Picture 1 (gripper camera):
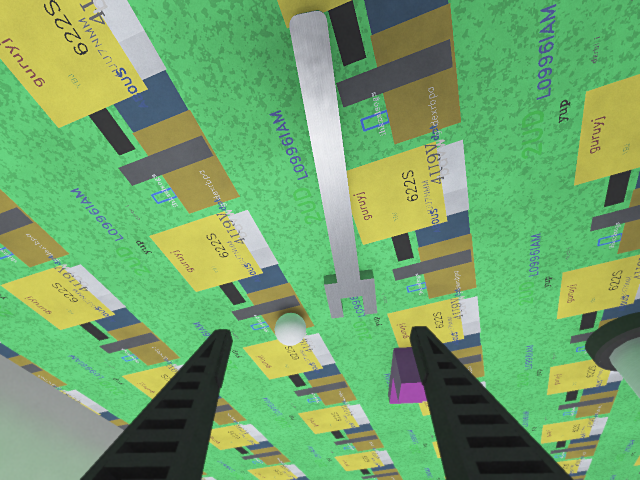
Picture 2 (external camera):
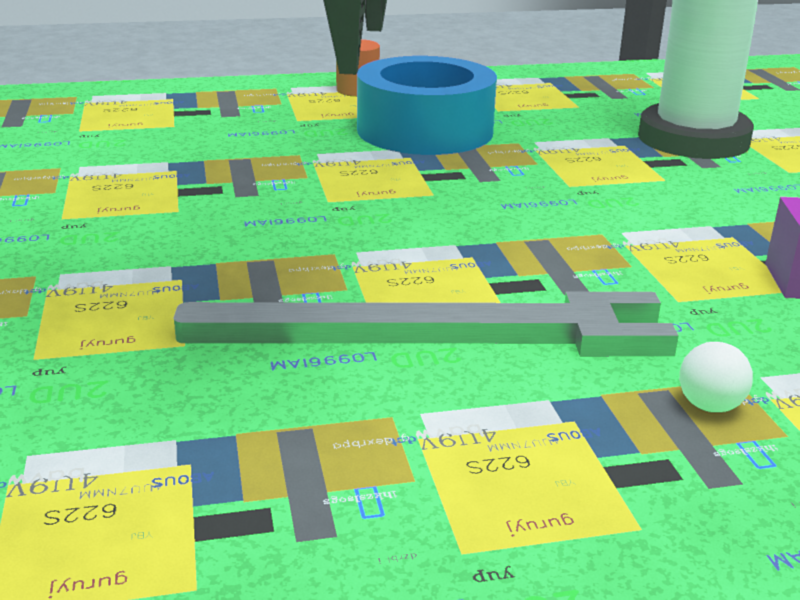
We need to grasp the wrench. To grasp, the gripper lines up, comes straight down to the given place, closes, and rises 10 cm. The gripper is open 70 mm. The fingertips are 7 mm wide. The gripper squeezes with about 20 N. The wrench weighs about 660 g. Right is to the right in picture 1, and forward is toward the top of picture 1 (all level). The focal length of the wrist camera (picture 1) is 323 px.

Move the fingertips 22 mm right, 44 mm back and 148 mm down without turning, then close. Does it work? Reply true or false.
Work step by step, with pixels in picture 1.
Open fingertips: [303, 220] and [386, 219]
Their height above the table: 8 mm
Way in: clear.
The fingers overlap it by 5 mm from their tips.
Width at the pads: 22 mm
Once gripped, the pads press on it about 10° from head-on.
Weight: about 660 g
Center of mass: [339, 218], 1 mm horizontally from the middle of where it's gripped
The pads can hold that.
Answer: true

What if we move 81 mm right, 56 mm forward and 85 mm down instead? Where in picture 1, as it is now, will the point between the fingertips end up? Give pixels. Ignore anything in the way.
[480, 120]

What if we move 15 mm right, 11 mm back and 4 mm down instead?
[355, 341]

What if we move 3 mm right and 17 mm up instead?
[331, 375]

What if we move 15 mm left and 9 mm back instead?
[283, 347]
